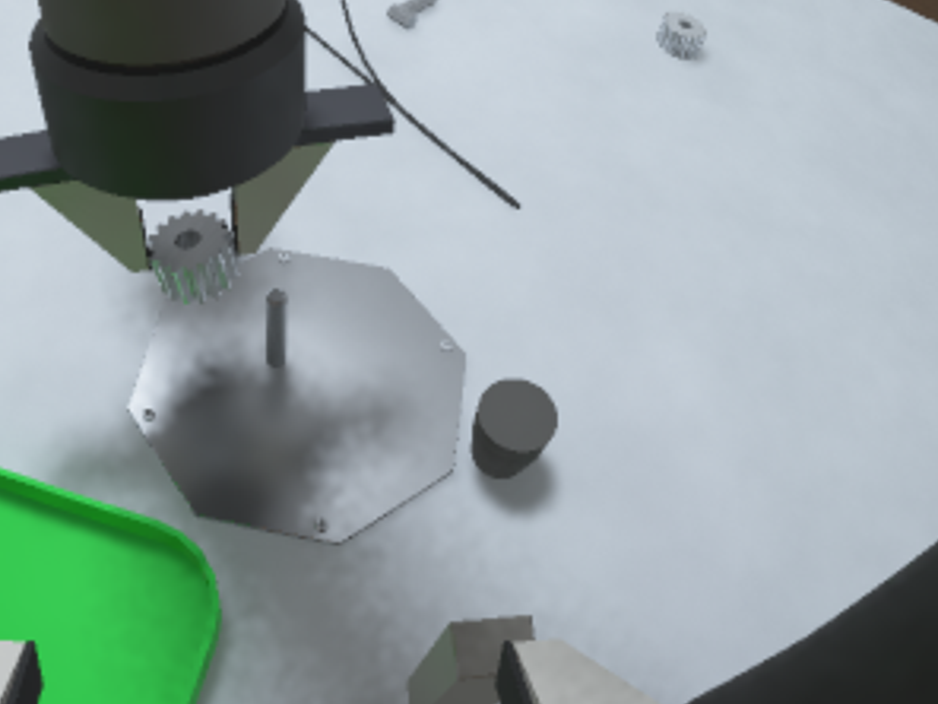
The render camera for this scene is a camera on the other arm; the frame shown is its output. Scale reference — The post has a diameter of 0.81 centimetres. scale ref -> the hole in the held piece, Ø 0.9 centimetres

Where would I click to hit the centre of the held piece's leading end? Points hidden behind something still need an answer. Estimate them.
(199, 272)
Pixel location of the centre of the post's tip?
(276, 295)
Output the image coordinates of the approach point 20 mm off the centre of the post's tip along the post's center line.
(276, 260)
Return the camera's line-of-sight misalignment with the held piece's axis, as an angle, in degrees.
44.1°
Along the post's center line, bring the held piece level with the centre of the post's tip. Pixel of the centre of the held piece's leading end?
(202, 297)
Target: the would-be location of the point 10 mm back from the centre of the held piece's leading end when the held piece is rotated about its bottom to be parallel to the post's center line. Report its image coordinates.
(197, 254)
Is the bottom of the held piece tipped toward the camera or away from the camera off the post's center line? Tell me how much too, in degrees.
toward, 4.5°
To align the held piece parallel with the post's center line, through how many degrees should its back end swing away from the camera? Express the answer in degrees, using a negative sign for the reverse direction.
-4.5
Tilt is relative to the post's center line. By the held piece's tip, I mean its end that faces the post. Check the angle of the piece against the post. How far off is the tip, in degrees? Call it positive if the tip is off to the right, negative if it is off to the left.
+9.5°
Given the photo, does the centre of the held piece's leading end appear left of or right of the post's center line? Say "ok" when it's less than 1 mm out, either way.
left
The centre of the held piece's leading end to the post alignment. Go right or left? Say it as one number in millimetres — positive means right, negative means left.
26.9
